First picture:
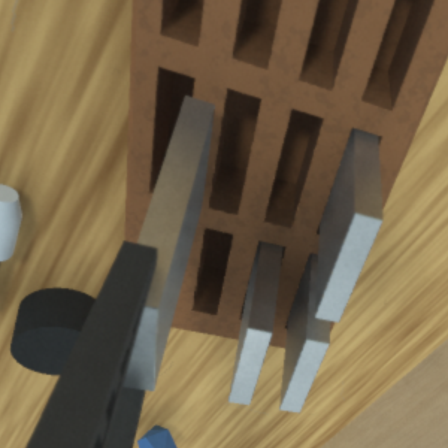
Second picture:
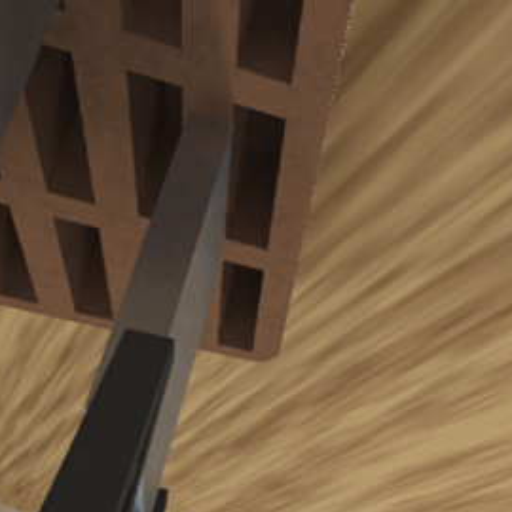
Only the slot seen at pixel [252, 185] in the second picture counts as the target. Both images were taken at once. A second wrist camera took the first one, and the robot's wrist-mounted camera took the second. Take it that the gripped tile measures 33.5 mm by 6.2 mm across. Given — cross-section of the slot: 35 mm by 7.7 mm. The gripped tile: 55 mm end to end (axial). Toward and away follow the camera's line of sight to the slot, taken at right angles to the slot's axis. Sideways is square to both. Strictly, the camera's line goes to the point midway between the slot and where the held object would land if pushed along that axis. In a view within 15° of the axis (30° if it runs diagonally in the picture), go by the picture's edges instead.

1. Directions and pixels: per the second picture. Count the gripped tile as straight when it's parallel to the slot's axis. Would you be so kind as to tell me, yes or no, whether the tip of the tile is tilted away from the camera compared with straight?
Yes
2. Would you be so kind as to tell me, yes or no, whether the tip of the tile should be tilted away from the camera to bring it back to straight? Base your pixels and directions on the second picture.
No
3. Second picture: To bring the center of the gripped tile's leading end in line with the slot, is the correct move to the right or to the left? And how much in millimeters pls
Right, 6 mm
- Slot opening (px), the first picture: (170, 140)
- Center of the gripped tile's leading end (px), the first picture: (194, 156)
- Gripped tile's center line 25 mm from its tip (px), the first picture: (172, 234)
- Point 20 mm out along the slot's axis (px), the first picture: (151, 188)
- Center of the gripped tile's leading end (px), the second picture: (205, 200)
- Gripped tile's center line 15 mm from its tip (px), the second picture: (185, 265)
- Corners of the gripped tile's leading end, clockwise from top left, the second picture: (189, 110), (233, 123), (218, 273), (182, 264)
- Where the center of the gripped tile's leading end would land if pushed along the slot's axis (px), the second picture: (212, 177)
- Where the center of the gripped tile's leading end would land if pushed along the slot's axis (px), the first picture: (198, 145)
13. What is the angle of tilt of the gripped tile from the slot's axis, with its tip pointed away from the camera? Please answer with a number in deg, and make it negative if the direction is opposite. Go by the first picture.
-10
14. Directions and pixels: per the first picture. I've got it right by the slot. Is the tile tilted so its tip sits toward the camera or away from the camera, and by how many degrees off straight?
Tip toward the camera, 10°
